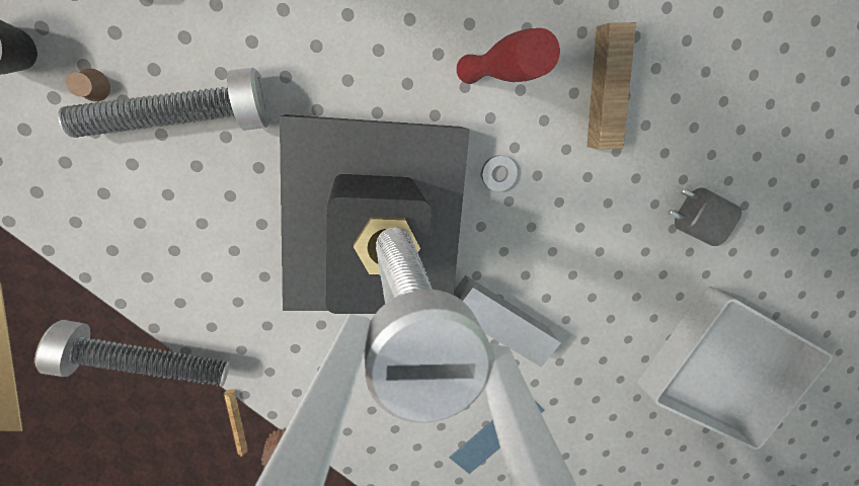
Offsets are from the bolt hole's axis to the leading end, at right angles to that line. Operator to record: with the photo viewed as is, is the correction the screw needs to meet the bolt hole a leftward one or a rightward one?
Leftward
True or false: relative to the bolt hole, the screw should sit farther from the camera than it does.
True
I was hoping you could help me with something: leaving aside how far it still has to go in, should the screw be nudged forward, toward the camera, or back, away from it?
back
